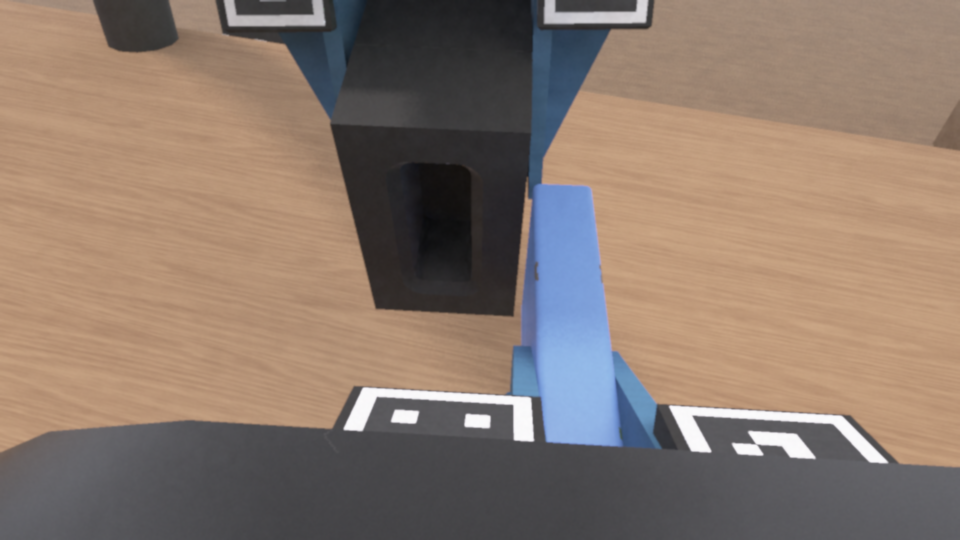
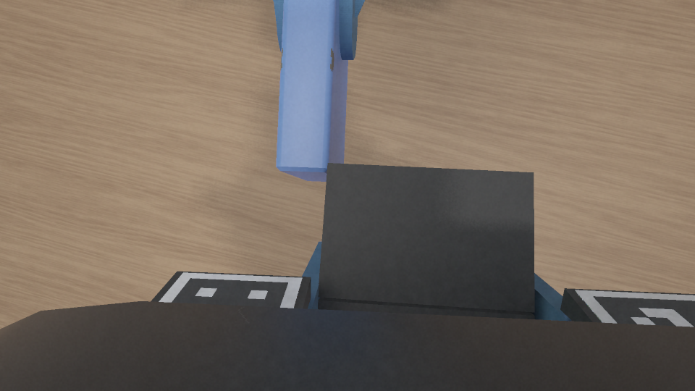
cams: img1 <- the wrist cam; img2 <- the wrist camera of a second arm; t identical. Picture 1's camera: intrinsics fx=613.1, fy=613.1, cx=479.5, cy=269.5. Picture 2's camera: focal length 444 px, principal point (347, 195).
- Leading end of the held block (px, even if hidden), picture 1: (553, 252)
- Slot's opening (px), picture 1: (438, 238)
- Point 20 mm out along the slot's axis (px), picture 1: (425, 336)
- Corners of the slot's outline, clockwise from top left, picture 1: (396, 170), (470, 174), (471, 291), (413, 287)
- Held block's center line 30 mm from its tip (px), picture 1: (560, 403)
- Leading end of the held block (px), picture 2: (314, 177)
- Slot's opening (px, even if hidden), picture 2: (414, 196)
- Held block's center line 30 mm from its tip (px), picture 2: (321, 29)
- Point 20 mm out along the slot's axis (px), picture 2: (418, 101)
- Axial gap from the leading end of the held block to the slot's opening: 2.7 mm
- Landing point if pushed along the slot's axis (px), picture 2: (313, 190)
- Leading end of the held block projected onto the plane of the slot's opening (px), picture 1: (552, 239)
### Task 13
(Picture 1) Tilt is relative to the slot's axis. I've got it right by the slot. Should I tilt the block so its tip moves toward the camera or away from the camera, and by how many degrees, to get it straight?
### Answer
Tip toward the camera, 8°
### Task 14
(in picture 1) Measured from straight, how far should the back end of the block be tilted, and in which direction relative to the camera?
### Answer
8°, away from the camera
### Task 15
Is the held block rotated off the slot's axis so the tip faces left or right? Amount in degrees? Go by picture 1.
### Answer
Left, 1 degree
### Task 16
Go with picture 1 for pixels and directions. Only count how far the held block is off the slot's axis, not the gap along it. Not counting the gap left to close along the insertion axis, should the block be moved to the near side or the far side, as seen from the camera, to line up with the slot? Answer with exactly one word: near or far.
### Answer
far
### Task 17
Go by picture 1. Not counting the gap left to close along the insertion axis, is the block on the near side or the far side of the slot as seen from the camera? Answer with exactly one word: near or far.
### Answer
near
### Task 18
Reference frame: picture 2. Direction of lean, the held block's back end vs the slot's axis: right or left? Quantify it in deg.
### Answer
Left, 1 degree
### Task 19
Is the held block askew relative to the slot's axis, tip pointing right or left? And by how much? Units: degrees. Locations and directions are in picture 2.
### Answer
Right, 1 degree
